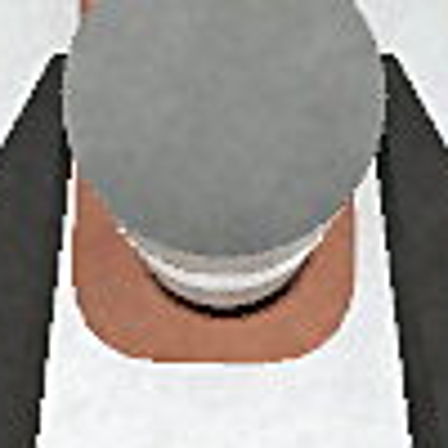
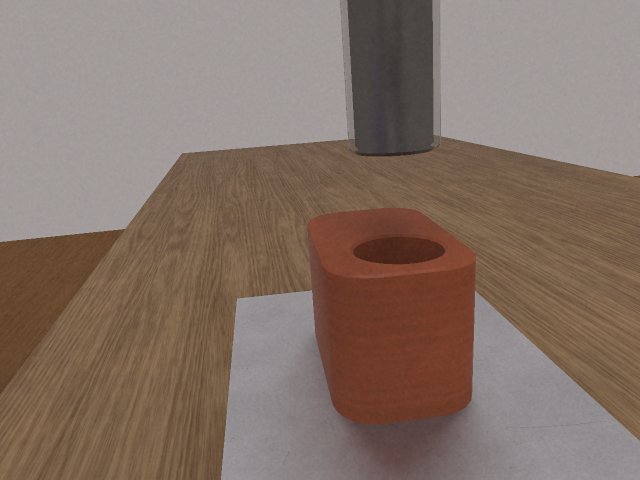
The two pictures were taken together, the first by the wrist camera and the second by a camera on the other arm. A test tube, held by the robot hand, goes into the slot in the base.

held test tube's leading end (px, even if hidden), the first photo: (223, 212)
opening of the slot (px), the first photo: (226, 228)
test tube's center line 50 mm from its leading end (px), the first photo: (223, 165)
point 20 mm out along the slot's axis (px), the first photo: (228, 215)
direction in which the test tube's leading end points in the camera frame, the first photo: [0.00, 0.22, 0.98]
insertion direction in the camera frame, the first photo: [-0.01, 0.22, 0.98]
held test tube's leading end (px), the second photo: (394, 150)
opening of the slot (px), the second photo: (398, 247)
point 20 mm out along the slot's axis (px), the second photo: (396, 178)
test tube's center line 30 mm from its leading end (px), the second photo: (390, 30)
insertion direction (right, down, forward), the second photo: [0.06, 0.95, 0.30]
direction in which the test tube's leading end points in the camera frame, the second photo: [0.08, 0.95, 0.30]
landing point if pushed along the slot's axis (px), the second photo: (396, 248)
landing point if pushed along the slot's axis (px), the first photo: (221, 229)

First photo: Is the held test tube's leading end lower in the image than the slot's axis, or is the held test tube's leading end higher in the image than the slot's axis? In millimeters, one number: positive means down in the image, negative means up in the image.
+0.2

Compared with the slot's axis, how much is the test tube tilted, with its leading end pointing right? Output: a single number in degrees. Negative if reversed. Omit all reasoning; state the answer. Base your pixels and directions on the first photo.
+1

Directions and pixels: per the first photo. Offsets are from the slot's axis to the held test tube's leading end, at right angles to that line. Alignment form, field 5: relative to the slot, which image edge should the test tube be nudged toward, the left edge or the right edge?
Right edge

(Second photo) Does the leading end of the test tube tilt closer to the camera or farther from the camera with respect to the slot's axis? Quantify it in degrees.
0°
